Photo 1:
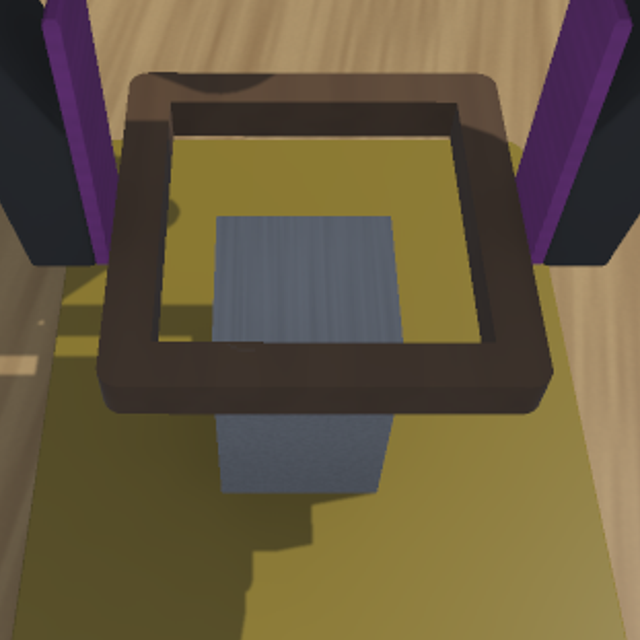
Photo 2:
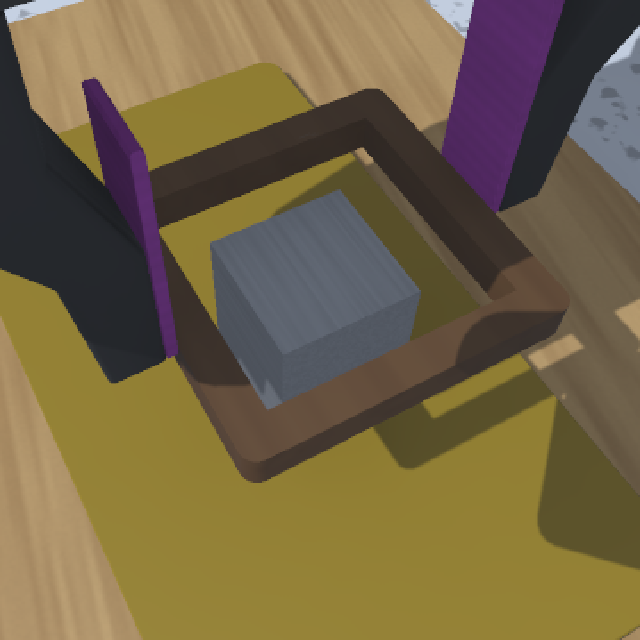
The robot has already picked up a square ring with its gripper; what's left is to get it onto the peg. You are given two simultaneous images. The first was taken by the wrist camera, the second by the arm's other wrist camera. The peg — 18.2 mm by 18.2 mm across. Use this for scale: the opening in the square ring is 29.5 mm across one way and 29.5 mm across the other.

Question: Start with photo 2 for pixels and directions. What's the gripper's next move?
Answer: It's lined up and straight, so guide it straight on.
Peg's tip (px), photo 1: (305, 286)
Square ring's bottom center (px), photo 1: (315, 243)
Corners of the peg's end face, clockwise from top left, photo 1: (216, 215), (391, 215), (405, 364), (211, 364)
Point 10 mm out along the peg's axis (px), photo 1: (309, 220)
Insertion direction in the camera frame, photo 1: [0.00, 0.58, 0.82]
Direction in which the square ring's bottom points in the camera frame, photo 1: [0.00, 0.58, 0.81]
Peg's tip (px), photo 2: (313, 266)
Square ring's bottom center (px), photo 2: (320, 273)
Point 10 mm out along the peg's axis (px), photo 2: (316, 208)
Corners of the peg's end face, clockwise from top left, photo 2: (209, 242), (339, 189), (421, 291), (283, 355)
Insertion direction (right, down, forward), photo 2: [0.00, 0.57, 0.82]
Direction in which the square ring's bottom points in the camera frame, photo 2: [0.00, 0.57, 0.82]
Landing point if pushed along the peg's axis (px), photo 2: (319, 288)
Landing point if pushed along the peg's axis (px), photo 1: (314, 261)
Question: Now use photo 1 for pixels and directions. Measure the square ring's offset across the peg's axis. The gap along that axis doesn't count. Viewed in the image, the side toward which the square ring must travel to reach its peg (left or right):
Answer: Left
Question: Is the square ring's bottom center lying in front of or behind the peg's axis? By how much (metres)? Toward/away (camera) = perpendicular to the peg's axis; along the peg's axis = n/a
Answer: Behind, 0.0032 m
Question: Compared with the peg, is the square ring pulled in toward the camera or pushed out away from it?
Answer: Pushed out
